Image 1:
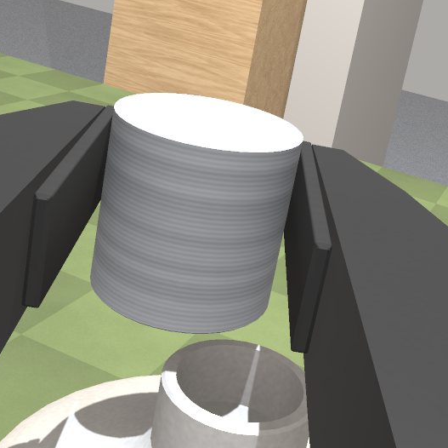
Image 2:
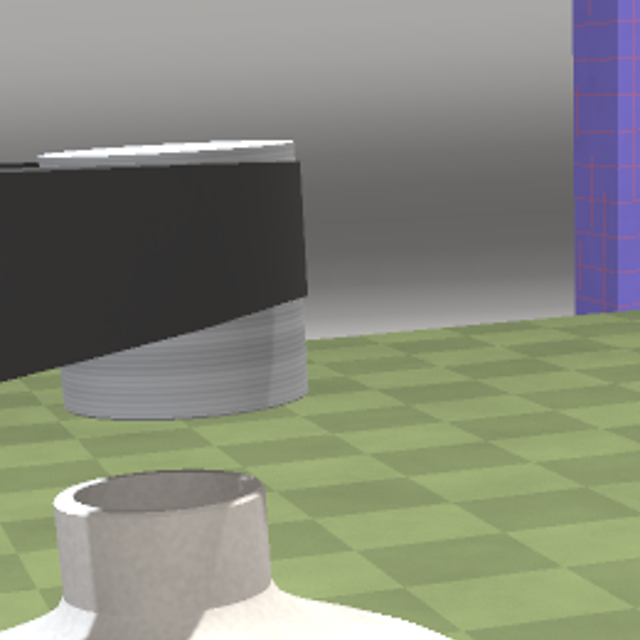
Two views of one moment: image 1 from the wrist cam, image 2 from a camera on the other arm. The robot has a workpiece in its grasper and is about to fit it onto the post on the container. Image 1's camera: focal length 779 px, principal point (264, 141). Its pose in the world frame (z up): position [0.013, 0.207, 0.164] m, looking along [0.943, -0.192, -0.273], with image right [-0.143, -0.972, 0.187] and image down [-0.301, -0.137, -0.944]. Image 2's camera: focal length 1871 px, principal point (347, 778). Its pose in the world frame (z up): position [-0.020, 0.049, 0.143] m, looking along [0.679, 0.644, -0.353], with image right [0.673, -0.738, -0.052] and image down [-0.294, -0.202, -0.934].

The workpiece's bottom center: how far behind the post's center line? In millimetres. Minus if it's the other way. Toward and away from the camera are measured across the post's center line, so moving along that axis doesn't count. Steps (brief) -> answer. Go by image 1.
Image 1: bottom at (180, 286), post at (240, 380)
Image 2: bottom at (186, 399), post at (159, 490)
Let g be the gap along the axis, d the offset away from image 1's camera, and s the offset to the right in image 1
s ≈ -10.4 mm
In image 1 it looks 10.8 mm out along the axis: 0.84 g + 0.54 d + 0.03 s = 10.8
In image 2 it looks 3.7 mm across the axis (right is positive): 0.86 d + 0.52 s = 3.7
Solving: g = 6.4 mm, d = 10.6 mm
=> 10.6
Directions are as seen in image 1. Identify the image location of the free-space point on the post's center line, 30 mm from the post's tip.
(284, 167)
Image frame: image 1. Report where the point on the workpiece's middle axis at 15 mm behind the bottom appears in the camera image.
(197, 188)
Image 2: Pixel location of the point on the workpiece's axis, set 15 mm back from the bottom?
(174, 250)
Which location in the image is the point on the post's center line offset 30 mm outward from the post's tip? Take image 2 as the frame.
(131, 169)
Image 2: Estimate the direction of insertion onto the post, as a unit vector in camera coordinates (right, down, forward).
[0.05, 0.93, 0.35]
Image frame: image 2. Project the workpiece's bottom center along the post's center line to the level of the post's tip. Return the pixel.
(191, 460)
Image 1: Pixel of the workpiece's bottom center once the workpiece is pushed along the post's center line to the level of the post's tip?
(173, 326)
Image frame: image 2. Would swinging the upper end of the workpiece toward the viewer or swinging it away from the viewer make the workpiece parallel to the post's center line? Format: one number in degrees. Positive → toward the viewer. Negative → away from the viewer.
0
